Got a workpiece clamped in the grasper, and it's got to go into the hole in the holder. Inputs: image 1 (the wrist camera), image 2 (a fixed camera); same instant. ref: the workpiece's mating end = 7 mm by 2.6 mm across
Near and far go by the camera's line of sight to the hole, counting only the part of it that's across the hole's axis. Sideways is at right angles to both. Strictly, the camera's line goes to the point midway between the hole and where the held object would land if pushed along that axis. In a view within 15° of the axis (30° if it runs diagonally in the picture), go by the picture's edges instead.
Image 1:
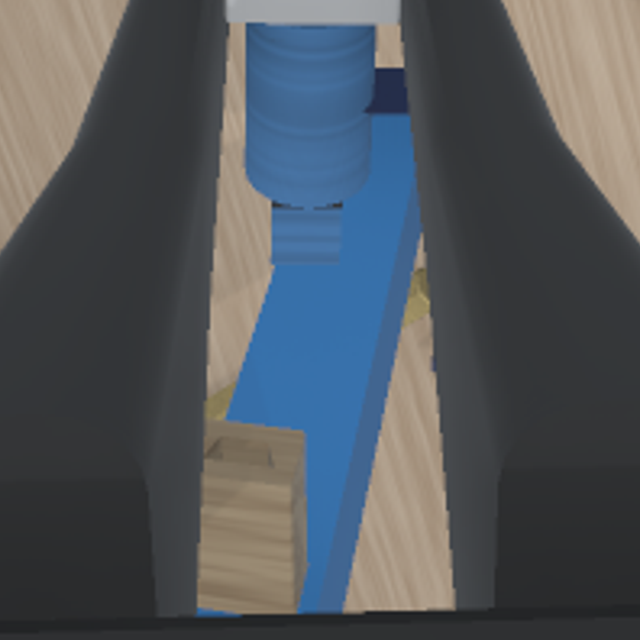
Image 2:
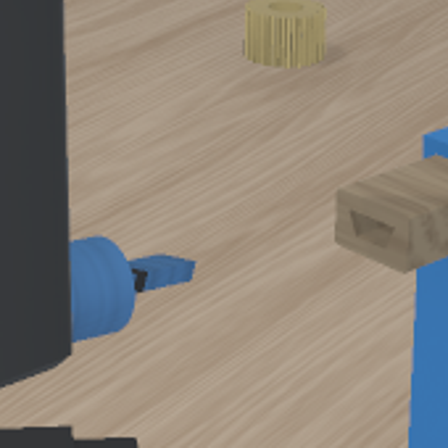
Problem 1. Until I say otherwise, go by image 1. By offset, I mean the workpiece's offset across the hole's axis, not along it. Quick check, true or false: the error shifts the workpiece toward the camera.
True

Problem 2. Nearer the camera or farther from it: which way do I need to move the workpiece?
Farther from it.

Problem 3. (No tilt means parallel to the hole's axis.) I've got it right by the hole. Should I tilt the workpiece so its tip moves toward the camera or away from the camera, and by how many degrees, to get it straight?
Tip toward the camera, 5°

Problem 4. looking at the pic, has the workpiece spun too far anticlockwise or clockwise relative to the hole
anticlockwise

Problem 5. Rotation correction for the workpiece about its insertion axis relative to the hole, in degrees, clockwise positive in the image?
+12

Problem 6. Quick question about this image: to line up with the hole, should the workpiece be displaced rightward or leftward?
It should be displaced leftward.

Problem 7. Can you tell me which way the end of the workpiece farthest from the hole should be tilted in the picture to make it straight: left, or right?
Left

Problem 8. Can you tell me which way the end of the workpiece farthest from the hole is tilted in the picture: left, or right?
Right
